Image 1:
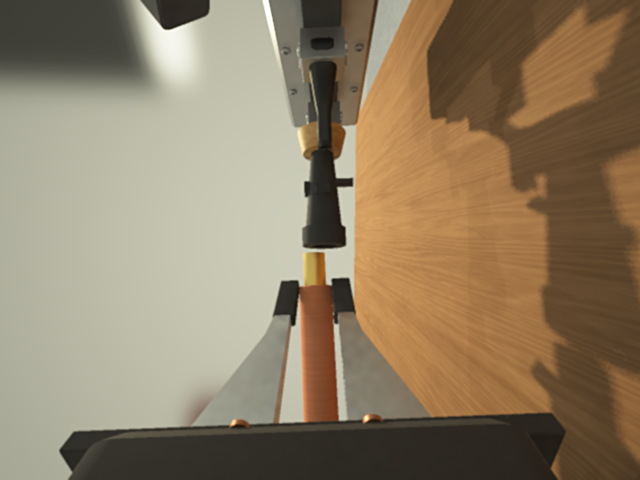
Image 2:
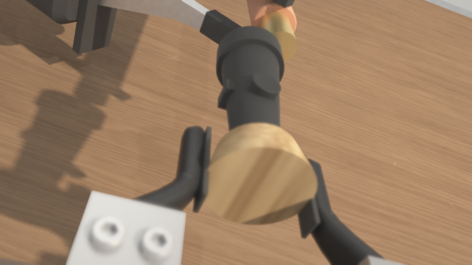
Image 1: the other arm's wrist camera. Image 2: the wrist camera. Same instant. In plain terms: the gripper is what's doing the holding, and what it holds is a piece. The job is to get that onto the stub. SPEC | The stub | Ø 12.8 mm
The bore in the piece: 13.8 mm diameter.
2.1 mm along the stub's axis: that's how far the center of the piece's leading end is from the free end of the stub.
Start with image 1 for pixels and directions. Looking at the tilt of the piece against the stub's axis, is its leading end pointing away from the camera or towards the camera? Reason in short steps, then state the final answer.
Leading end at [324, 246]
50 mm back along its center line: [322, 161]
If it were straight, that would be at [320, 162]
The difference has a component of 1.3 px towards the camera
At about 0.79 px/mm, that's 1.3 / 0.79 = 1.6 mm
Its rear end leans asin(1.6 / 50) = 2° that way, so its leading end points away from the camera
Answer: Away
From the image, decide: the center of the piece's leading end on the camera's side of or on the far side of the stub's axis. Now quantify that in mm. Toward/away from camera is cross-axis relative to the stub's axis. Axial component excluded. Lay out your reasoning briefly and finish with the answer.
Image 1: leading end at [324, 246], stub at [313, 253]
Image 2: leading end at [249, 55], stub at [280, 47]
Let g be the gap along the axis, d the offset away from image 1's camera, and s the offset to the right in image 1
s ≈ 6.1 mm
In image 1 it looks 3.7 mm out along the axis: 0.99 g - 0.15 d = 3.7
In image 2 it looks -12.0 mm across the axis (right is positive): 0.78 d - 0.63 s = -12.0
Solving: g = 2.2 mm, d = -10.5 mm
Answer: Camera's side, 10.5 mm
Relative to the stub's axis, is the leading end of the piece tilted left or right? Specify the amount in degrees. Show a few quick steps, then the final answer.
Leading end at [324, 246]
50 mm back along its center line: [322, 161]
If it were straight, that would be at [320, 162]
The difference has a component of 2.2 px right
At about 1.72 px/mm, that's 2.2 / 1.72 = 1.3 mm
Its rear end leans asin(1.3 / 50) = 1° that way, so its leading end points left
Answer: Left, 1°
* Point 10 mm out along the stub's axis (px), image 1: [313, 236]
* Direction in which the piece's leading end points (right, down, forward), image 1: [0.02, 0.99, -0.17]
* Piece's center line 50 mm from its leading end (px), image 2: [255, 145]
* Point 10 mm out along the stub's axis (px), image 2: [284, 60]
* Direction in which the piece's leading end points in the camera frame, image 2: [-0.01, -0.65, 0.76]
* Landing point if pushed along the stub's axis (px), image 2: [248, 53]
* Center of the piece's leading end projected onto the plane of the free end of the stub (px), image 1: [324, 250]
